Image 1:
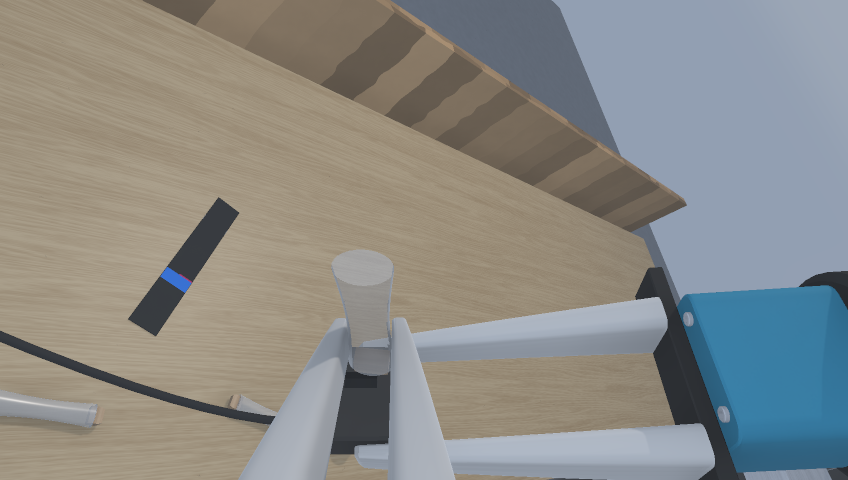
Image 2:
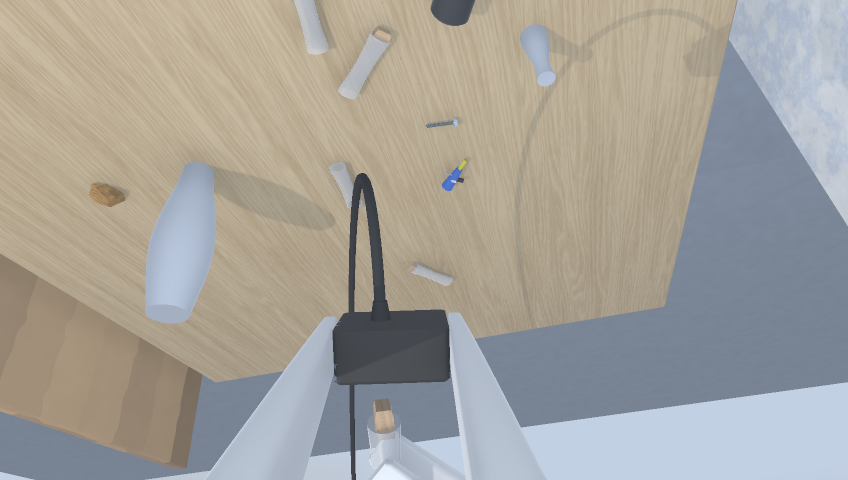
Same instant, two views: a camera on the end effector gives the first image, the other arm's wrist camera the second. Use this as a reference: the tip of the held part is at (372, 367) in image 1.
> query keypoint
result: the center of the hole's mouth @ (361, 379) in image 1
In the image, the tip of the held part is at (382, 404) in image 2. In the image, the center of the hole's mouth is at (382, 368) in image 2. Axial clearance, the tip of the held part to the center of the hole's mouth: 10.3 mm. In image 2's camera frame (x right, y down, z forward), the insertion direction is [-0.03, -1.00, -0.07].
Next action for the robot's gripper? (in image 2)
Tilt the held part's tail end 3° towards the camera, pivoting on its leading end. Twist it 7° counterclockwise, as seen from its tail end. Move the held part 4 mm away from the camera. Then push it straight in.
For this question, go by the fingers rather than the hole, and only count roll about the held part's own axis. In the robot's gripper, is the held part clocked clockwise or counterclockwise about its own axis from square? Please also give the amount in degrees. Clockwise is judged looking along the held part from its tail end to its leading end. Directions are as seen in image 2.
Clockwise, 7°
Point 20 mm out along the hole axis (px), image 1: (360, 354)
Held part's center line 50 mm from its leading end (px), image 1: (365, 292)
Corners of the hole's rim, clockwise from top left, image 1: (345, 371), (377, 371), (377, 387), (344, 387)
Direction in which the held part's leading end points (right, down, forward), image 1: [-0.03, 0.59, 0.81]
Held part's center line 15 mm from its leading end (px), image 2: (385, 450)
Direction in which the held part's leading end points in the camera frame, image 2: [-0.06, -0.99, -0.12]
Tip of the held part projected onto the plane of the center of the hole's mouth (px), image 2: (381, 372)
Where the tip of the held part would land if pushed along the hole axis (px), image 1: (372, 379)
